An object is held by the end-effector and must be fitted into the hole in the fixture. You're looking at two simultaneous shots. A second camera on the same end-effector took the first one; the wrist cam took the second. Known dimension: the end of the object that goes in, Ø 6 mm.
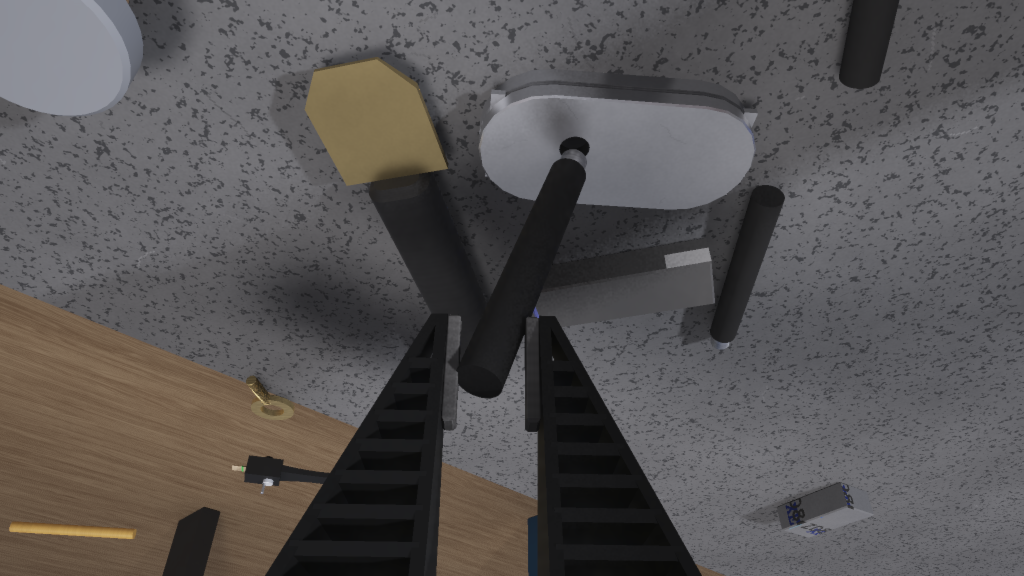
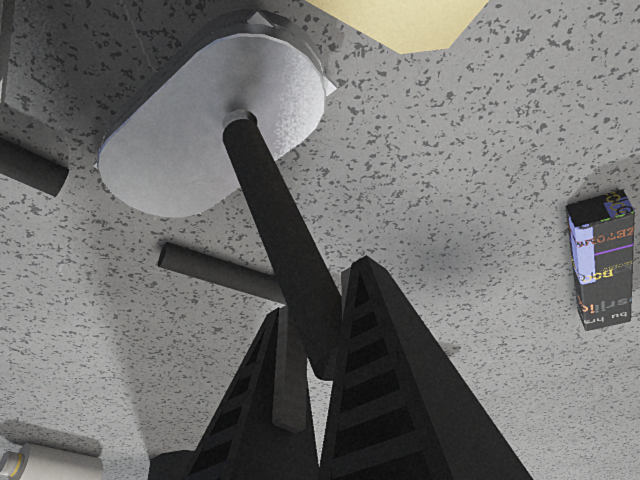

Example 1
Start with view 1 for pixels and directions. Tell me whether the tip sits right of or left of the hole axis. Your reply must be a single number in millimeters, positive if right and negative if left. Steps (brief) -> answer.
Tip at (574, 160), hole at (574, 148)
Gap along the axis ≈ 1.9 mm
Pushed straight in, it lands at (573, 154)
Its miss has a component of 1.3 px left
Scale that way ≈ 4.49 px/mm
Offset = 1.3 / 4.49 = 0.3 mm
Answer: -0.3
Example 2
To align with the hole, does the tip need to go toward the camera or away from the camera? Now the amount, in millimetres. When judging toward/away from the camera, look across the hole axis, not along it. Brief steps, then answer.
View 1: tip at (574, 160), hole at (574, 148)
View 2: tip at (235, 122), hole at (242, 121)
Let g be the gap along the axis, d the offset away from view 1's camera, and s the offset to the right in view 1
s ≈ -0.3 mm
In view 1 it looks 2.5 mm out along the axis: 0.65 g + 0.76 d = 2.5
In view 2 it looks 0.4 mm out along the axis: 0.62 g - 0.34 d + 0.7 s = 0.4
Solving: g = 1.9 mm, d = 1.7 mm
Answer: 1.7 mm toward
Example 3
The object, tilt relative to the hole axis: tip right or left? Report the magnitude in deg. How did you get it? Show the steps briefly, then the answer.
Tip at (574, 160)
50 mm back along its center line: (507, 315)
If it were straight, that would be at (588, 347)
The difference has a component of 77.0 px left
At about 5.66 px/mm, that's 77.0 / 5.66 = 13.6 mm
Its back end leans asin(13.6 / 50) = 16° that way, so its tip points right
Answer: 16° right
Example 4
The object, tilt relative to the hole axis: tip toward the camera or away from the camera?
Away
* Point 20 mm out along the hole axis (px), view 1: (579, 213)
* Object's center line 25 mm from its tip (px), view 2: (265, 189)
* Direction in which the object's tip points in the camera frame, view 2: [-0.33, -0.65, 0.68]
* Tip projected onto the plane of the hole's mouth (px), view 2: (235, 117)
